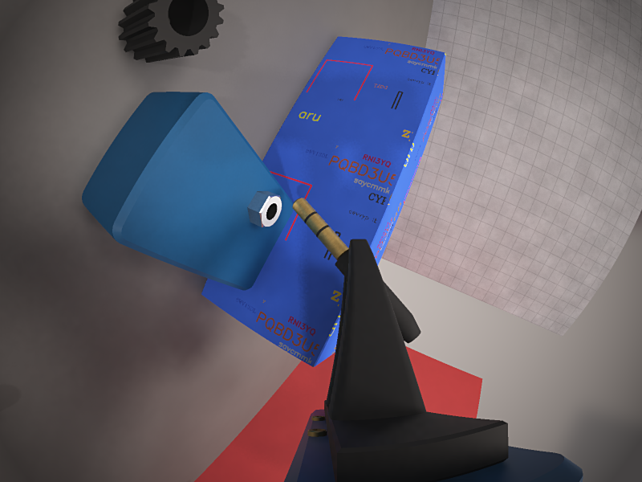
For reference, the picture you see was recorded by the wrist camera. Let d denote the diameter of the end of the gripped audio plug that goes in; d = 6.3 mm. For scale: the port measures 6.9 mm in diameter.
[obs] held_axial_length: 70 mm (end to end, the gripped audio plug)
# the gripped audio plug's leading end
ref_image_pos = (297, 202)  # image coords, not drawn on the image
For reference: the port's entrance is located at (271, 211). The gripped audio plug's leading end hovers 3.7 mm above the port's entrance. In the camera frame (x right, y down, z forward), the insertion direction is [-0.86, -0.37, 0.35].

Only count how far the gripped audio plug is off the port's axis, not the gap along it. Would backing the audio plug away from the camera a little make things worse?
Yes

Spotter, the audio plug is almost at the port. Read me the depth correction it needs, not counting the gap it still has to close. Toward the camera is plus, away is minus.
+10 mm

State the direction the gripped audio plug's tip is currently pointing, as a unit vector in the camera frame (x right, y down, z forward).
[-0.62, -0.73, 0.30]

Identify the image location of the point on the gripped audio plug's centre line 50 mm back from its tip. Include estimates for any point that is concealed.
(380, 297)

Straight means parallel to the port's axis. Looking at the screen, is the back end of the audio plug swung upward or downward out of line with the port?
downward

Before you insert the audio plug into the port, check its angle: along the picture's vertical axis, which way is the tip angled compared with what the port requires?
Up

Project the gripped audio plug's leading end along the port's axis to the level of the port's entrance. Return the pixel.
(290, 199)

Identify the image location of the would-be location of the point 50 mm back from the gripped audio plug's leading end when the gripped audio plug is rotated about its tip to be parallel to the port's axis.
(414, 248)

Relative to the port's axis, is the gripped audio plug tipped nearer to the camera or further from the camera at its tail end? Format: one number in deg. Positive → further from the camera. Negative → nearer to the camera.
0
